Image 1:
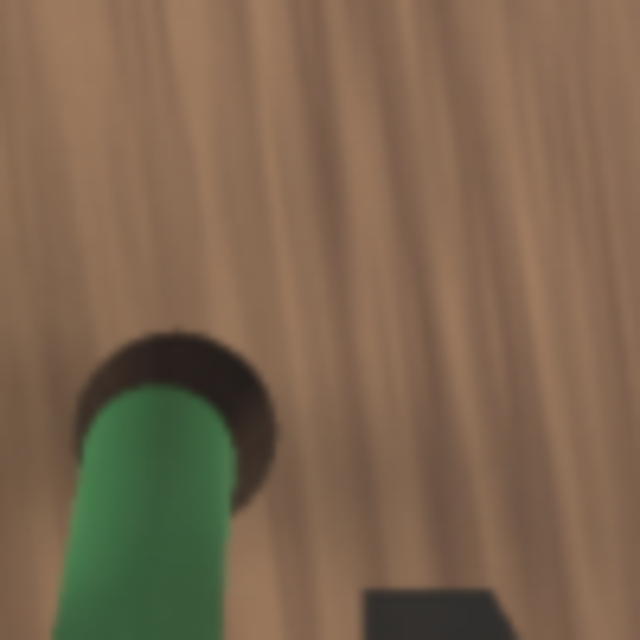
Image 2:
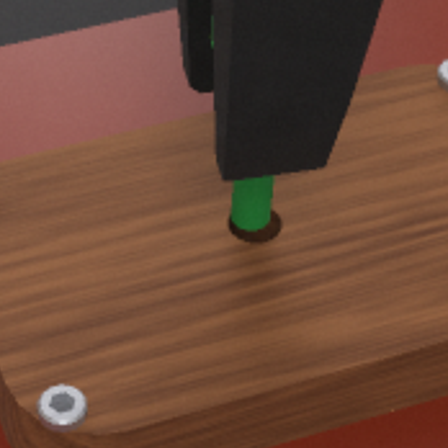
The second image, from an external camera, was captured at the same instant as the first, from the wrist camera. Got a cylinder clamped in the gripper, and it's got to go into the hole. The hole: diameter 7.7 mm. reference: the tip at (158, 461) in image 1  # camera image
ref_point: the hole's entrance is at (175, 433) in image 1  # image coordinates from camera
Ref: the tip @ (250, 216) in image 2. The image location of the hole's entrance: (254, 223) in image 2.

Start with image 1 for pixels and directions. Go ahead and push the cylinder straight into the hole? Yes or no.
Yes. It's lined up and straight, so push it straight in.
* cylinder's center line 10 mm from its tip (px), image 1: (140, 609)
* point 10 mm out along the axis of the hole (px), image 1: (160, 577)
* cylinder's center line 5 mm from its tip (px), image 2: (252, 191)
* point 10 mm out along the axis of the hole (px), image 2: (259, 173)
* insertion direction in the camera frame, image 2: [-0.04, 0.72, 0.70]
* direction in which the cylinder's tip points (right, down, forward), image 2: [-0.04, 0.72, 0.69]
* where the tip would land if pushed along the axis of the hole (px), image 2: (249, 221)
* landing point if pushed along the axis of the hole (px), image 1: (159, 448)
